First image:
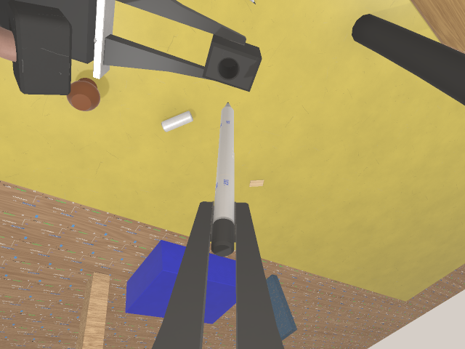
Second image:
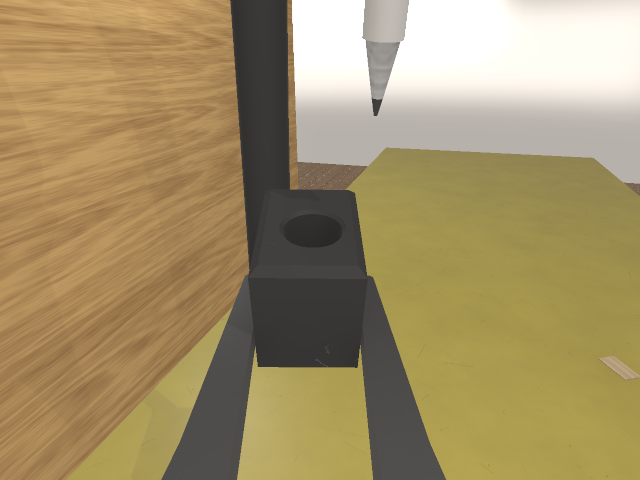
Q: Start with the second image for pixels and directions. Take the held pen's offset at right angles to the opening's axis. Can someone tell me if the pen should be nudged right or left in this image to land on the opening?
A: It should be nudged left.

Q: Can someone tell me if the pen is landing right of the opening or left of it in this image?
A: It's landing right of it.

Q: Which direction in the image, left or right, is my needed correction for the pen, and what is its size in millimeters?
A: Left, 13.7 mm

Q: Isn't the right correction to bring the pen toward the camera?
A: Yes
